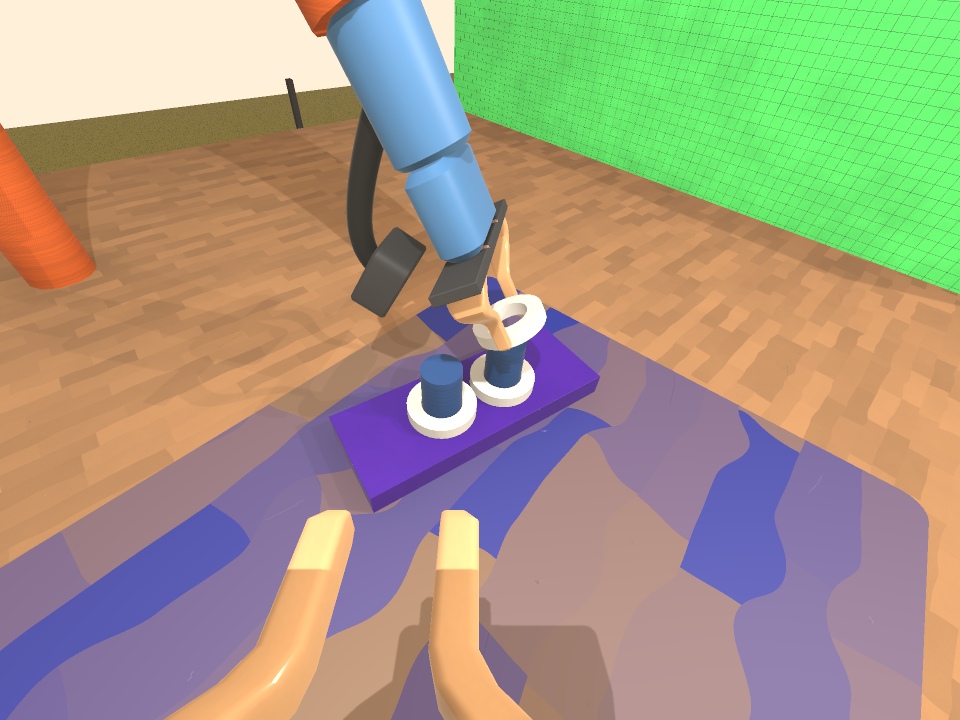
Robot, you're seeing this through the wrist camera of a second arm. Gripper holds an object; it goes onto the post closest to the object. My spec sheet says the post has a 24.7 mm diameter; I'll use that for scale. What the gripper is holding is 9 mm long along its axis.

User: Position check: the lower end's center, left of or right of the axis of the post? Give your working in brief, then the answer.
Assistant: Lower end at (511, 327), post at (507, 341)
Gap along the axis ≈ 11.8 mm
Pushed straight on, it lands at (509, 341)
Its miss has a component of 2.5 px right
Scale that way ≈ 1.61 px/mm
Offset = 2.5 / 1.61 = 1.6 mm
Answer: right
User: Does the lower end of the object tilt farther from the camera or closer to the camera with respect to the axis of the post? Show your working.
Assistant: Lower end at (511, 327)
10 mm back along its center line: (505, 313)
If it were straight, that would be at (513, 314)
The difference has a component of 0.9 px farther from the camera
At about 1.06 px/mm, that's 0.9 / 1.06 = 0.8 mm
Its rear end leans asin(0.8 / 10) = 5° that way, so its lower end points closer to the camera
Answer: closer
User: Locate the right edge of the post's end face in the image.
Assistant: (526, 344)
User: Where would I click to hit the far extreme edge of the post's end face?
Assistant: (508, 328)
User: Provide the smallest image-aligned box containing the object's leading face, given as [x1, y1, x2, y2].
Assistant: [478, 305, 546, 350]
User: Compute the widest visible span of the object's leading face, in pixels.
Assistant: 73 px
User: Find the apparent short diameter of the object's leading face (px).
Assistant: 36 px
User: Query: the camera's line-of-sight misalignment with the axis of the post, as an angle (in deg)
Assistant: 48°
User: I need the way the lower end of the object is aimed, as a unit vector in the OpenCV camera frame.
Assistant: [0.40, 0.75, 0.53]
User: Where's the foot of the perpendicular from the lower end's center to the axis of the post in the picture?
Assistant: (509, 326)
